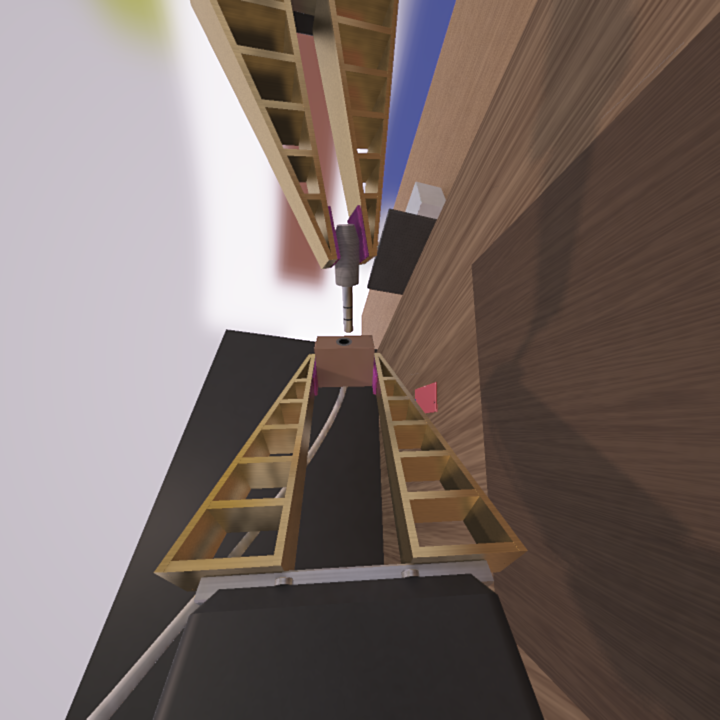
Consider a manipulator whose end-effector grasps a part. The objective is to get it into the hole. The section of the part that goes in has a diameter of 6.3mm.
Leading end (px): (348, 331)
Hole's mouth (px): (344, 341)
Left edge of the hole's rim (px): (338, 341)
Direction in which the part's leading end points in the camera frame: [0.00, 0.82, 0.57]
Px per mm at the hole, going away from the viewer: 0.8
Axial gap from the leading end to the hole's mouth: 6.4 mm
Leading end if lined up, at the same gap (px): (343, 332)
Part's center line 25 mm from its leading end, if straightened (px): (348, 292)
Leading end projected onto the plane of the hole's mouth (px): (348, 340)
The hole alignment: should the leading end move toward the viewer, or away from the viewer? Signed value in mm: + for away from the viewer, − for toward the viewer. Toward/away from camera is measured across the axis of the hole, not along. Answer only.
-1.0
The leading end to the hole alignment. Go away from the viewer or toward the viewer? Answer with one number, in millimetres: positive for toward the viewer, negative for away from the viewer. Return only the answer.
1.0
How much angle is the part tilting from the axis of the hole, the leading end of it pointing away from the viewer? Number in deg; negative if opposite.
-2
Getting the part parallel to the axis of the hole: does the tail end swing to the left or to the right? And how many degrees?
1° right
